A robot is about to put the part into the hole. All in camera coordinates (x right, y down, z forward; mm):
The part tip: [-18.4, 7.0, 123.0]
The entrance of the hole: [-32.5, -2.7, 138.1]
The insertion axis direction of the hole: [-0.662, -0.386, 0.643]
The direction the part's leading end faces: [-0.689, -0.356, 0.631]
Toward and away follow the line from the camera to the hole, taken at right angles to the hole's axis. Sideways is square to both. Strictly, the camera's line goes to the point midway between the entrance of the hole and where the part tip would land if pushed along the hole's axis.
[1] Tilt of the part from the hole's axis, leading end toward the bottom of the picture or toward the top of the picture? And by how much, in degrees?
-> 2 degrees down
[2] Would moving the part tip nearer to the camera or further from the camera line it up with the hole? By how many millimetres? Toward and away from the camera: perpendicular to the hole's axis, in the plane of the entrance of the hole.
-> 0.4 mm further
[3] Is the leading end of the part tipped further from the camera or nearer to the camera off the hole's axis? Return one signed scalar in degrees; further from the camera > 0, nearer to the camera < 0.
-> 0
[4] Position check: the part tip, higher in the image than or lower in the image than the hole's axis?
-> Lower
